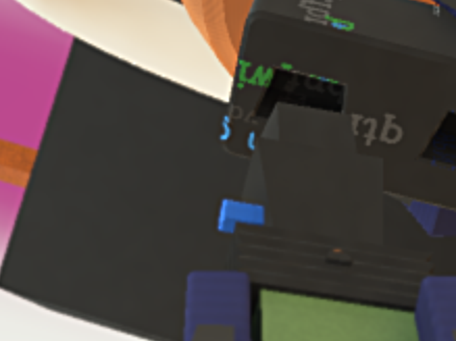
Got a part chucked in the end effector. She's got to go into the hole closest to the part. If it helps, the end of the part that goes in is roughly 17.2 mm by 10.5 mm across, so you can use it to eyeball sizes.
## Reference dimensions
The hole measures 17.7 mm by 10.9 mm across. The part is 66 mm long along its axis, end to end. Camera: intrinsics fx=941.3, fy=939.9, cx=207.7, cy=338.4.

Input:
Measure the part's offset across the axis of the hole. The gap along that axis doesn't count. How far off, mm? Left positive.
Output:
-2 mm
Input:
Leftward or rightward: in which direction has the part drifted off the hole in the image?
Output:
Rightward
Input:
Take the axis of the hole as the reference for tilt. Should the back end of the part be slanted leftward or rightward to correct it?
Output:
It should be slanted leftward.
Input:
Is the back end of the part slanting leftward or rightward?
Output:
It slants rightward.
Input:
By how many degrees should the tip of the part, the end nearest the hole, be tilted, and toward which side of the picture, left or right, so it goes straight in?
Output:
10° to the right
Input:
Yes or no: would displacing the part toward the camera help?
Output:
No
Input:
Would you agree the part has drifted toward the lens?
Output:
Yes
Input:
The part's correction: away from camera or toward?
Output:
Away from the camera.
